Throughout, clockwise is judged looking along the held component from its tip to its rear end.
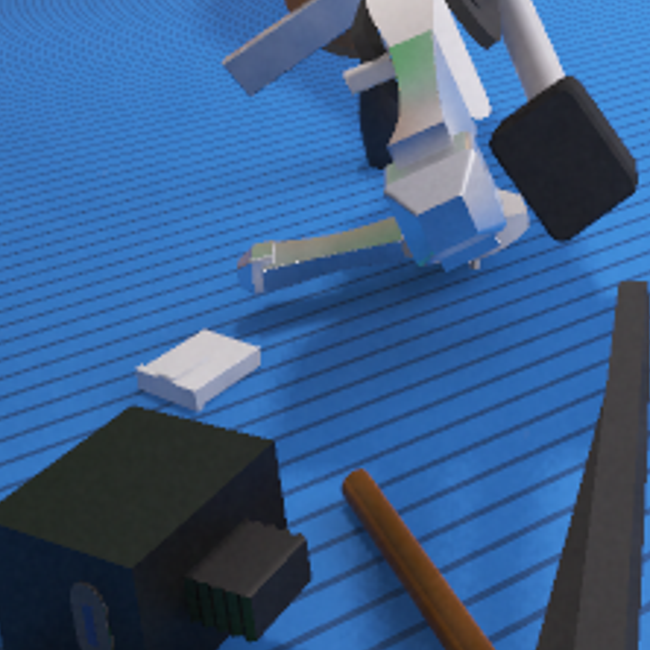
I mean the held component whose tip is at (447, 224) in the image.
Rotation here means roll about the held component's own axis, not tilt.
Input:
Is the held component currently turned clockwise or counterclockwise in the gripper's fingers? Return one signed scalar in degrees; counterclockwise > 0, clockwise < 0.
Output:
-13
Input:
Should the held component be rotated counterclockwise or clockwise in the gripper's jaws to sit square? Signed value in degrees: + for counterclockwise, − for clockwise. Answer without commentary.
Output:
13
